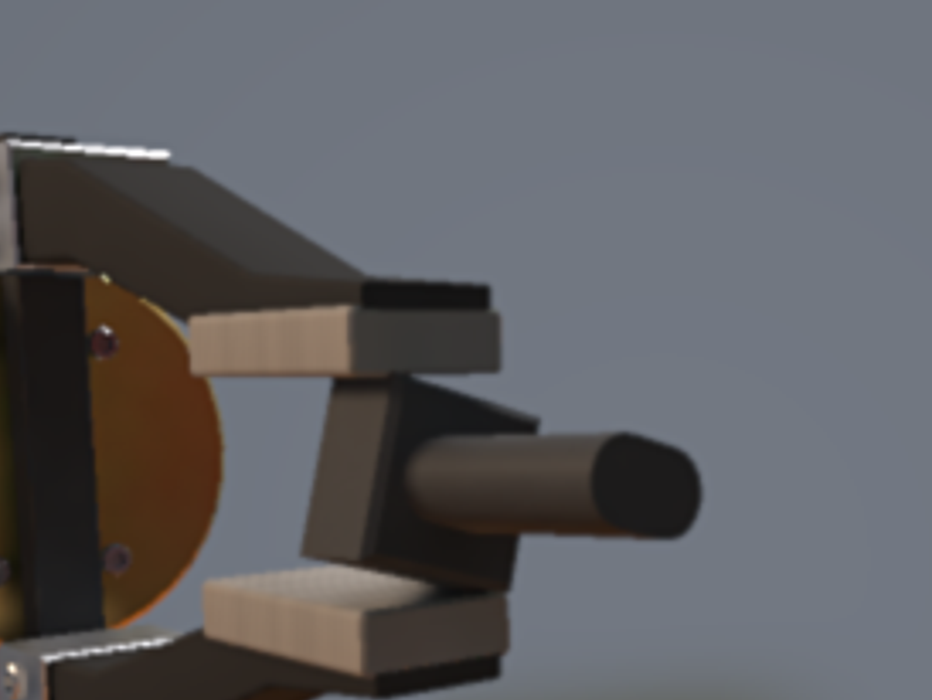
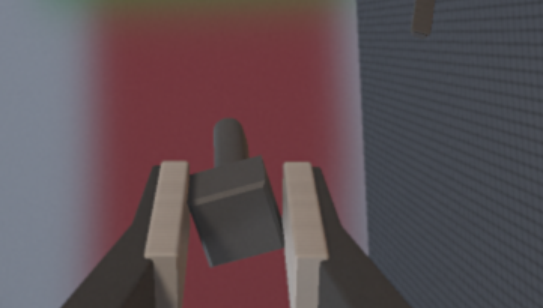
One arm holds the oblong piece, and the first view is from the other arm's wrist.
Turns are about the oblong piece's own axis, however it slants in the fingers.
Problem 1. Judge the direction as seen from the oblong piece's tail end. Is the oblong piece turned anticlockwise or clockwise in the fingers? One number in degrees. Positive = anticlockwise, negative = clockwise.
+16
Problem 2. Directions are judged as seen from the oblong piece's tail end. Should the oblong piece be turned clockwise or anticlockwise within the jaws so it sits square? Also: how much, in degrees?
Clockwise, 16 deg
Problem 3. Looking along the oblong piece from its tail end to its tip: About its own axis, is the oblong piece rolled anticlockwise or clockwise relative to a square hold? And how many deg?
Anticlockwise, 16 deg
